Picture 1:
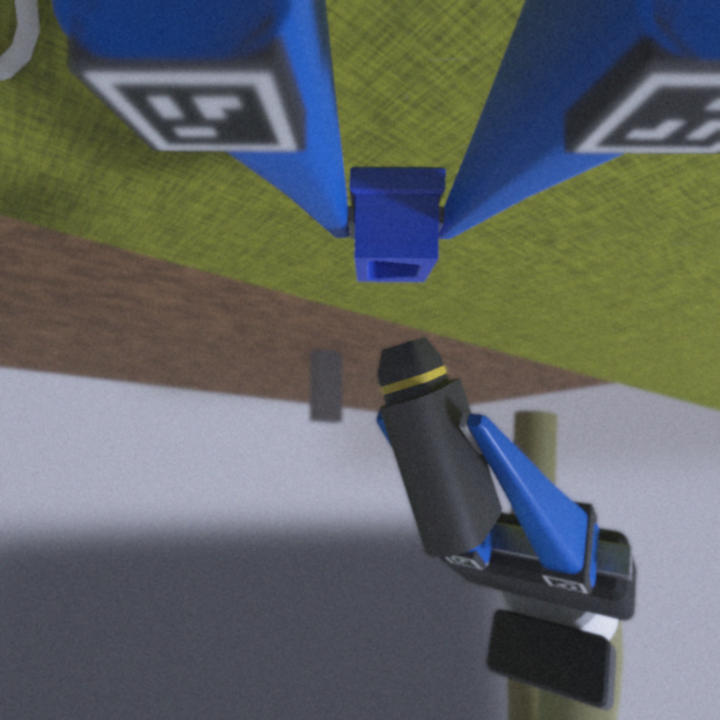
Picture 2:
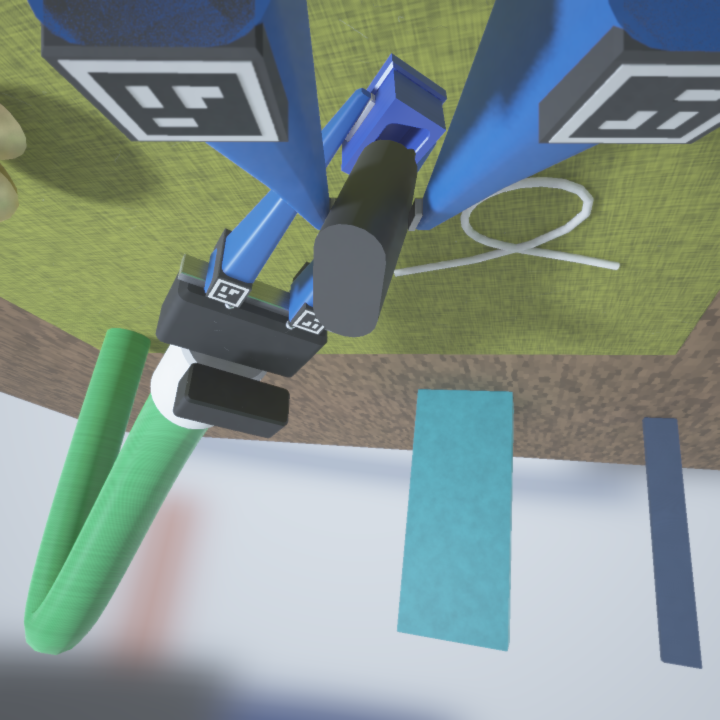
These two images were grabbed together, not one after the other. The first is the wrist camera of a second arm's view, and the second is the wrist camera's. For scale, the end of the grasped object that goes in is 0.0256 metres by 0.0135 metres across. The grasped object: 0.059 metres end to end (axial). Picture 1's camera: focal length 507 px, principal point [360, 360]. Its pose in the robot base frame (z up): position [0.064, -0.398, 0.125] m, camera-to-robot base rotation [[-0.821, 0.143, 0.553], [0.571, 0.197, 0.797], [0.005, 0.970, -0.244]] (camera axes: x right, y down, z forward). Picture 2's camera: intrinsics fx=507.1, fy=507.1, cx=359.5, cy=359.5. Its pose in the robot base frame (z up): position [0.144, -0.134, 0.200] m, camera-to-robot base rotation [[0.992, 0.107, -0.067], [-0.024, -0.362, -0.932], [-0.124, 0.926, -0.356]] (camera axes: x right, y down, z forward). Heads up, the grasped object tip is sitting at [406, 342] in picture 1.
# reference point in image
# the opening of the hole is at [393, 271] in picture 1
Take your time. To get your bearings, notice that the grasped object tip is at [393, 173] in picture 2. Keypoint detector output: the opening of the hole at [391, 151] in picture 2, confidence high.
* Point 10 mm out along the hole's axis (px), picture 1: [392, 305]
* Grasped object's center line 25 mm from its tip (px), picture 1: [430, 421]
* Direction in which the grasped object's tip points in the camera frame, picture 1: [-0.30, -0.95, 0.02]
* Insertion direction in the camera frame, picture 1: [0.01, -1.00, 0.03]
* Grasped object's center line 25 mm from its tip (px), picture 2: [376, 214]
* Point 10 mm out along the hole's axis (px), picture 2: [393, 169]
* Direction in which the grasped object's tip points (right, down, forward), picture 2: [0.25, -0.73, 0.64]
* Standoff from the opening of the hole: 20.6 mm
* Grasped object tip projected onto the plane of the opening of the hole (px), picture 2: [391, 133]
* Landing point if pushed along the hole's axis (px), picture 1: [406, 275]

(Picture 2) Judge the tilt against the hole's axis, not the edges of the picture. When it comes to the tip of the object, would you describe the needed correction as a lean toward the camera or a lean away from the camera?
Toward

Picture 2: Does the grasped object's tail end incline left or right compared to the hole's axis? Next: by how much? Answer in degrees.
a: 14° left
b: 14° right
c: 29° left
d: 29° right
a

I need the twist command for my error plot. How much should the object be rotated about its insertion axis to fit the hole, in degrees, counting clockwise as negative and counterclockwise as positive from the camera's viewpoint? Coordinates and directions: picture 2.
-30°

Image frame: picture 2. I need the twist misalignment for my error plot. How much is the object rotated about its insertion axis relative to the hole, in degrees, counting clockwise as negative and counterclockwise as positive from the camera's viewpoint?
30°

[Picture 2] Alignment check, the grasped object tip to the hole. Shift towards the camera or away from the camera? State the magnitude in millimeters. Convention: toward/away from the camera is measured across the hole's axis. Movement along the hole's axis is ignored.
7.1 mm away

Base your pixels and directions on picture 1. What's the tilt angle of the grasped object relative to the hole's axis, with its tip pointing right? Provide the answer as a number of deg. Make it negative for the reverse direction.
-18

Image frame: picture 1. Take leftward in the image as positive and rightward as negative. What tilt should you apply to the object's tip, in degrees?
-18°
